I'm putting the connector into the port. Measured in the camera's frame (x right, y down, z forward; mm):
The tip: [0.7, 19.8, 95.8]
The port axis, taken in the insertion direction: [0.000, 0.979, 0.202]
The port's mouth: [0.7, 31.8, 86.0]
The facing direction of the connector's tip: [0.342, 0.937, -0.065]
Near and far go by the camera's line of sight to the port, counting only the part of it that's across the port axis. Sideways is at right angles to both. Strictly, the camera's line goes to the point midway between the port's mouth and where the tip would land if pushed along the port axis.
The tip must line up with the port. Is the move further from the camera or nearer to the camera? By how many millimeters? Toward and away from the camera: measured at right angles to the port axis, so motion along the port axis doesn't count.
Nearer, 12 mm
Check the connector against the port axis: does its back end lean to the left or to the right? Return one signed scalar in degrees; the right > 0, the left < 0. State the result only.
-20
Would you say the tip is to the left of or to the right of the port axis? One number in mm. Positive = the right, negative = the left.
0
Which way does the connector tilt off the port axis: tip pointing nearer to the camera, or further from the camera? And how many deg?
Nearer, 15°
